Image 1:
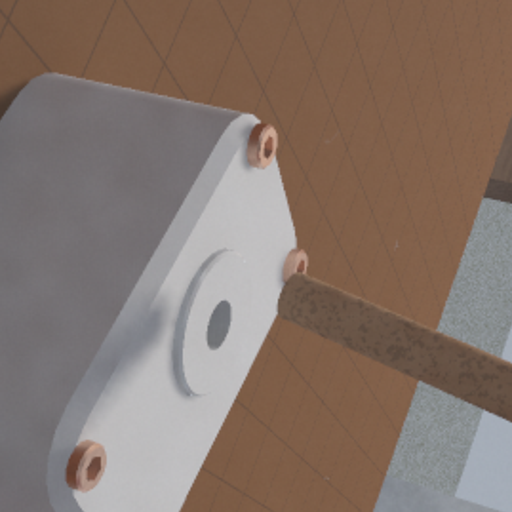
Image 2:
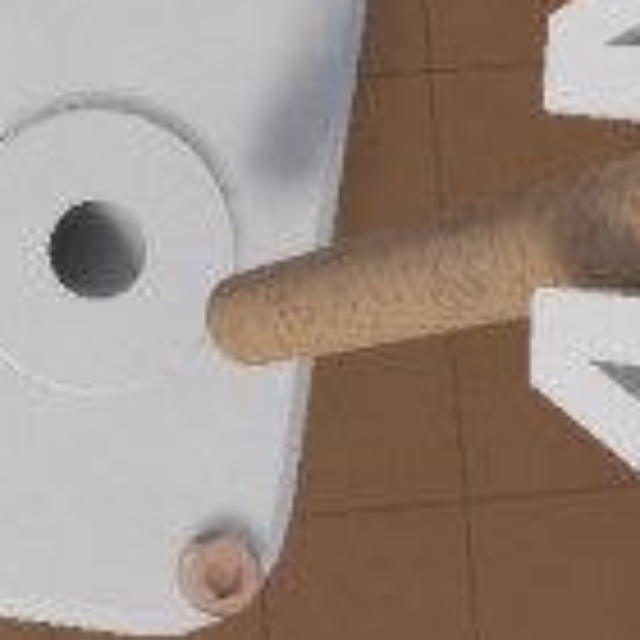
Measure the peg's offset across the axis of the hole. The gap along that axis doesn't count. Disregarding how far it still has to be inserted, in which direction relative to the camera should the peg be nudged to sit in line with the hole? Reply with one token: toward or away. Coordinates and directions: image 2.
toward
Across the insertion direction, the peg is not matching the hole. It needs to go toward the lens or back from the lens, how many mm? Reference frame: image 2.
Toward the lens, 8 mm.
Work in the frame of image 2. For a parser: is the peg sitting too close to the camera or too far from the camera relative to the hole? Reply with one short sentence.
It is too far from the camera.
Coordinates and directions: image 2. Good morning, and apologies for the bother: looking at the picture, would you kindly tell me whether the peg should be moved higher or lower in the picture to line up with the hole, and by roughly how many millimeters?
Higher, by 2 mm
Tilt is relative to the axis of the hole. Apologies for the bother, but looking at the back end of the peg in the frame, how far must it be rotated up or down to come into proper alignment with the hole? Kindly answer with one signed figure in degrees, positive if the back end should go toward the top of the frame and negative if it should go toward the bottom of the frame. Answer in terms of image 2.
-10°
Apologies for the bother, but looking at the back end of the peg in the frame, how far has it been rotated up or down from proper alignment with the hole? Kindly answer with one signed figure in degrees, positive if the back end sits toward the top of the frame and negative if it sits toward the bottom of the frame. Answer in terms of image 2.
+10°
